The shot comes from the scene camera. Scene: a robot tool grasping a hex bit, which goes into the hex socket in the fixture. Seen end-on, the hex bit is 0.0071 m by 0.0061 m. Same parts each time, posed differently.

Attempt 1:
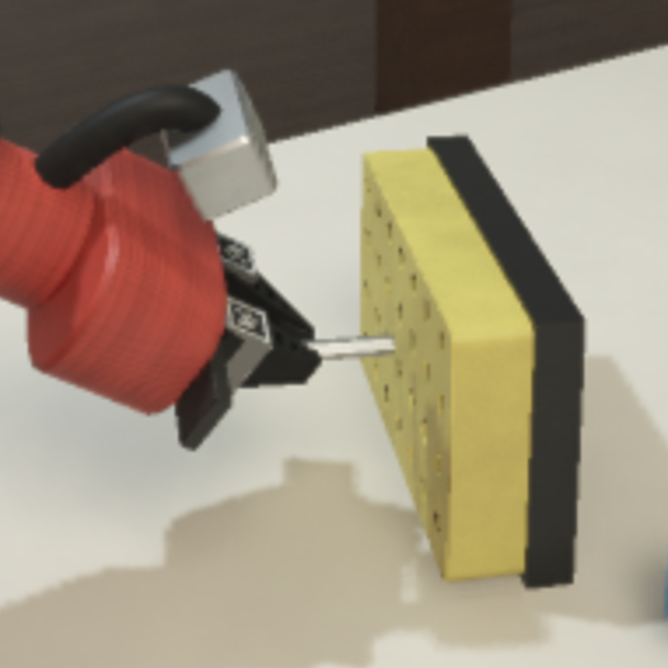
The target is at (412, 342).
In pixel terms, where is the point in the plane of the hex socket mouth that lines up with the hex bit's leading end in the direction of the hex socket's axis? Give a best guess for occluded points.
(412, 342)

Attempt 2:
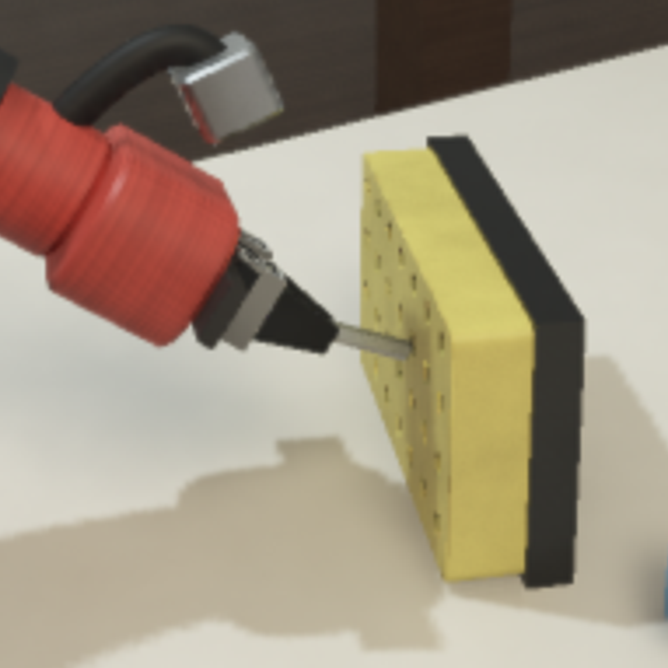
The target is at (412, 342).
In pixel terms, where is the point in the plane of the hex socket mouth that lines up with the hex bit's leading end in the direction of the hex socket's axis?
(412, 351)

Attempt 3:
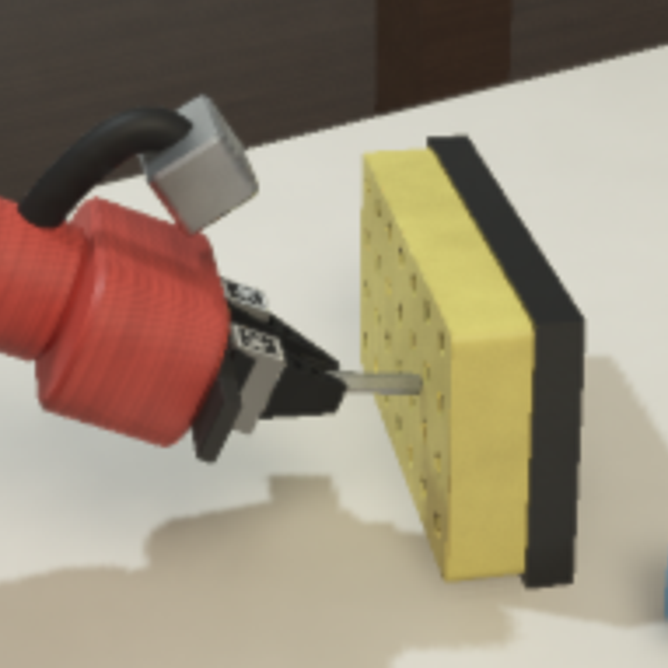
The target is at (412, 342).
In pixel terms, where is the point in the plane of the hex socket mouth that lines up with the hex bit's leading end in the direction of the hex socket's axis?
(421, 384)

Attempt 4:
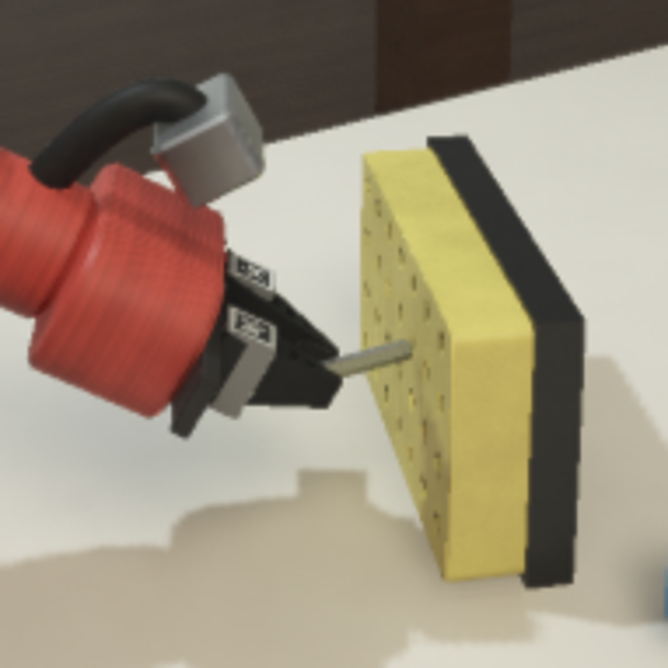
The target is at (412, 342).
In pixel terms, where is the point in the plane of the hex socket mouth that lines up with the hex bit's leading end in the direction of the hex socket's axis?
(417, 347)

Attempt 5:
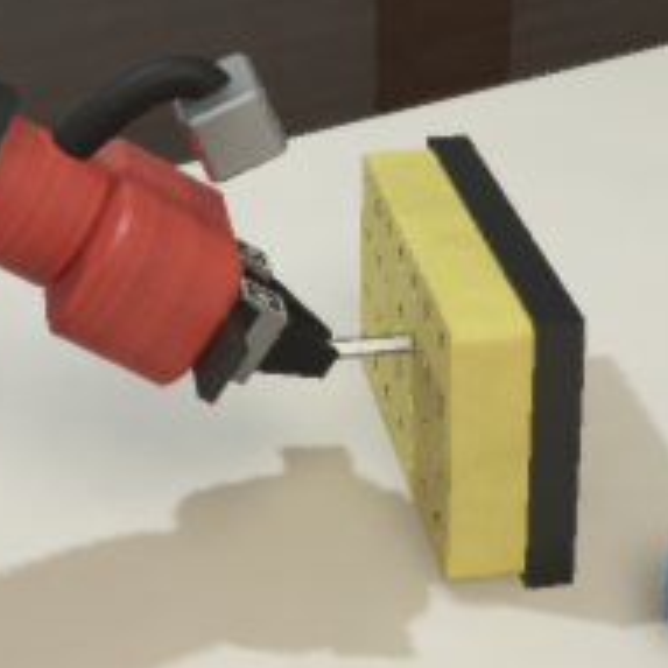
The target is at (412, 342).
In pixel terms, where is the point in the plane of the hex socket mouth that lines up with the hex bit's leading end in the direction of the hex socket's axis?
(412, 342)

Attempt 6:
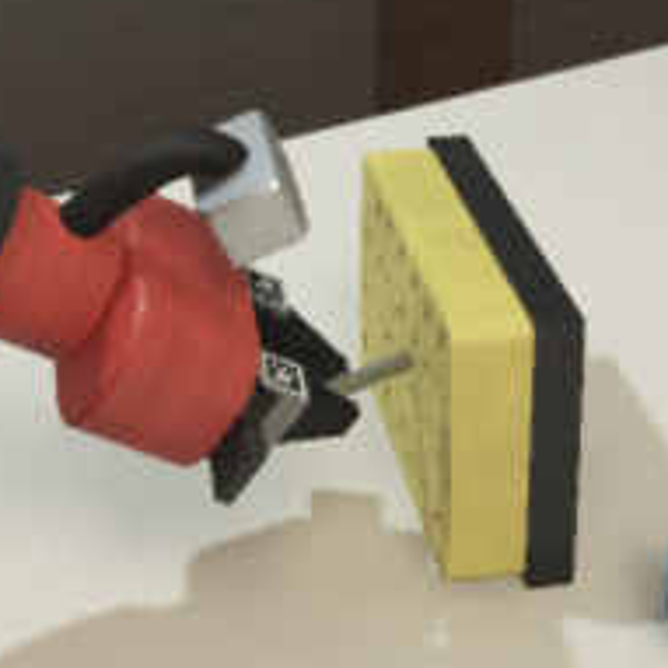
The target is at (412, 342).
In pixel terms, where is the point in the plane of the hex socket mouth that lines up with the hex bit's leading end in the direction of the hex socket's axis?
(414, 358)

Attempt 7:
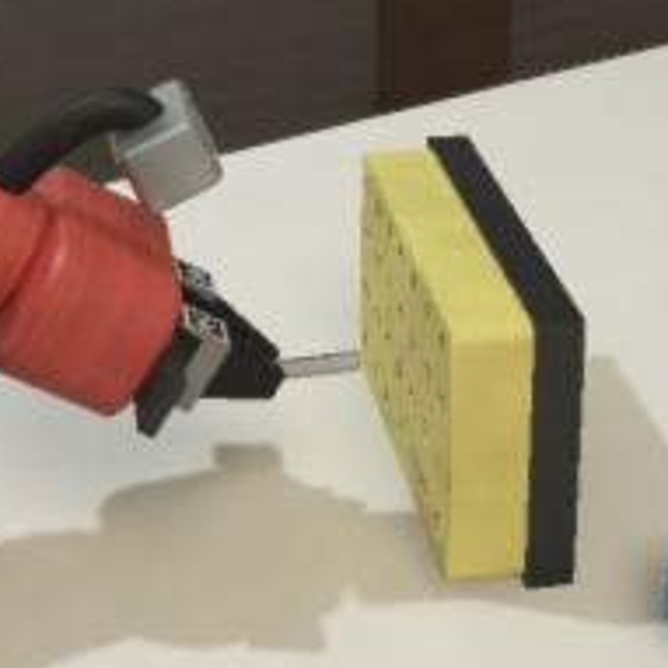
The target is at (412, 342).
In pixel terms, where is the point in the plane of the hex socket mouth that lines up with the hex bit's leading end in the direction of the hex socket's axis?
(412, 355)

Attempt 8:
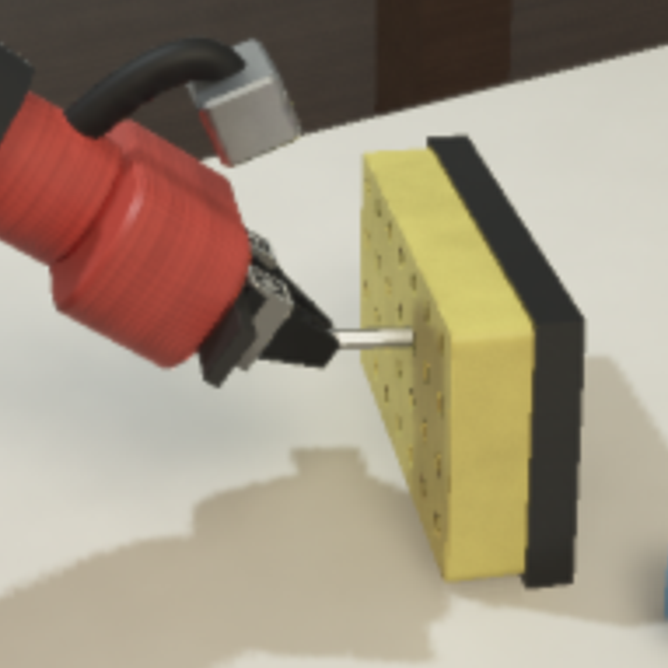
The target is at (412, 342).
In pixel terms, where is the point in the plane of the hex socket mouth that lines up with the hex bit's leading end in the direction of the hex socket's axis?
(412, 336)
